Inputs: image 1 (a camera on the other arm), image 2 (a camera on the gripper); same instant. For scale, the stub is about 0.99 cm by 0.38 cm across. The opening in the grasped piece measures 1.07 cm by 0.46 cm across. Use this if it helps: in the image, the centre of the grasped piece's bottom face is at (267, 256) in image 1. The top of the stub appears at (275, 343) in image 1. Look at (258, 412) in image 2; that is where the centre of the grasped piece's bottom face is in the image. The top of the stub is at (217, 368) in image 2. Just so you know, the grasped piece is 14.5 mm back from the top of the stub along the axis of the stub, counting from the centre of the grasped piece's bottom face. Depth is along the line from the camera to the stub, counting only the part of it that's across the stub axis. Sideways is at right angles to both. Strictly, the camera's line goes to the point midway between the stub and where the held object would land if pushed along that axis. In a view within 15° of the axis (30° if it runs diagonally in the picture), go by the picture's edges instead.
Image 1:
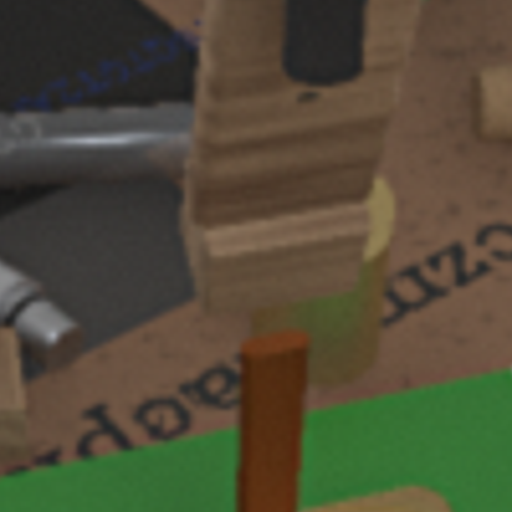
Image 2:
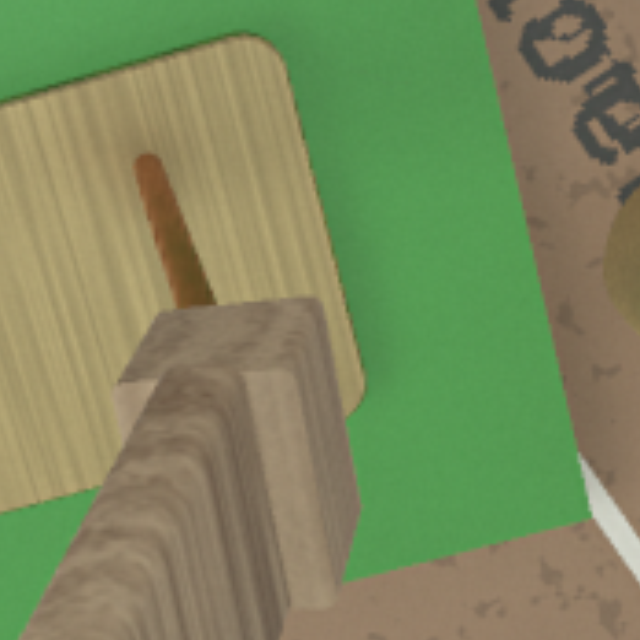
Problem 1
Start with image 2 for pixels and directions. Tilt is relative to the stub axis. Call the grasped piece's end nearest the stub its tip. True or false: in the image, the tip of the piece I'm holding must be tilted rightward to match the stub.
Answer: False

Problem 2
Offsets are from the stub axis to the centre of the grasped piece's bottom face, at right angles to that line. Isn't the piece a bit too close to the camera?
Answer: Yes

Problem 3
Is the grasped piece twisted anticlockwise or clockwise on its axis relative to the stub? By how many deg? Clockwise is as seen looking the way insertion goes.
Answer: 4° clockwise

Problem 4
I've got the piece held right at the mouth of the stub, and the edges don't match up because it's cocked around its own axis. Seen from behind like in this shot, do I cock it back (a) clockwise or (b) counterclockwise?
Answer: b

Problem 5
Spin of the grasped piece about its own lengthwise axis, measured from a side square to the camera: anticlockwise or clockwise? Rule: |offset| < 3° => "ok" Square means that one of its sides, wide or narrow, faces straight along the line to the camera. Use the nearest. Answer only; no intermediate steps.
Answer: Anticlockwise

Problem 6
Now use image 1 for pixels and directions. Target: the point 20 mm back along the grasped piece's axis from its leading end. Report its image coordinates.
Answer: (282, 175)

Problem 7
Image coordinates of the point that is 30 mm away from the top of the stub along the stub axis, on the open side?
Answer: (283, 174)

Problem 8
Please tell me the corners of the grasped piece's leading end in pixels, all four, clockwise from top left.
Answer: (179, 222), (330, 197), (357, 292), (202, 318)

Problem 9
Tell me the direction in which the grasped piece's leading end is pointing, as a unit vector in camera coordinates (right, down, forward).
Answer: [-0.01, 0.38, 0.93]

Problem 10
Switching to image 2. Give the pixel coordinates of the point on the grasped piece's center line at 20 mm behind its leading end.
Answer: (215, 518)

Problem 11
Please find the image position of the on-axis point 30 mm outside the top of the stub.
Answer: (265, 504)

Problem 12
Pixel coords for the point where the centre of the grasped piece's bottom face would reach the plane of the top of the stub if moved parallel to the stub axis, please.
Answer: (235, 353)

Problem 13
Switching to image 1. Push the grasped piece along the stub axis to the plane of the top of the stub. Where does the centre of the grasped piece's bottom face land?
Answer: (264, 334)
